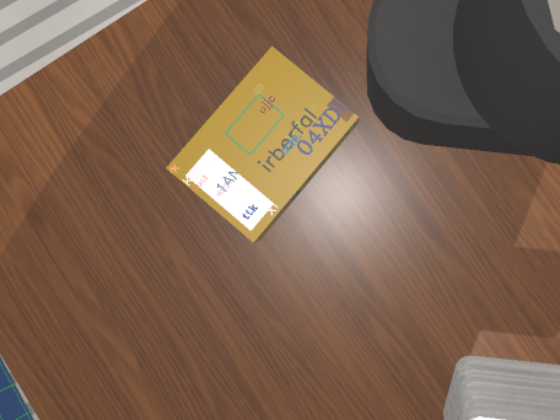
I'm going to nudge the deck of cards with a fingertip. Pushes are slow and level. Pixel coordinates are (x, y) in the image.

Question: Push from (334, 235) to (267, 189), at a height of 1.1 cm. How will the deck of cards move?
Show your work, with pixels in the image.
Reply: In the image, it goes mostly left.
The center of mass is at (265, 144).
The push's line passes below the center of mass.
Pushing left, below the center of mass, turns it clockwise.
Answer: It slides, and turns clockwise by about 20° (seen from above).
